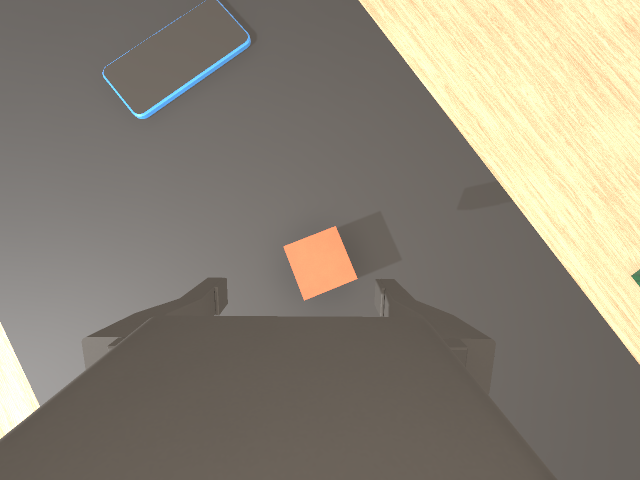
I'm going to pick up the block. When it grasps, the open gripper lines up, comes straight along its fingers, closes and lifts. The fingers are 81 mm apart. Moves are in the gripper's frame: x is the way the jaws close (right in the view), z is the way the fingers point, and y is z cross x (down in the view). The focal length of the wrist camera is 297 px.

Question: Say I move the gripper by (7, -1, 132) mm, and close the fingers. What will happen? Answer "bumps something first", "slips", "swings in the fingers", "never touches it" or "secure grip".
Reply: secure grip

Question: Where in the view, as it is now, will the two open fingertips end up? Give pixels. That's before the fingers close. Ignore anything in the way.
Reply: (274, 242) and (356, 243)

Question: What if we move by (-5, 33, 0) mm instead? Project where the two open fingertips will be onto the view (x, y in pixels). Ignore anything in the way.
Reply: (220, 345) and (362, 345)

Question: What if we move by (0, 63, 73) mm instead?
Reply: (256, 331) and (354, 331)
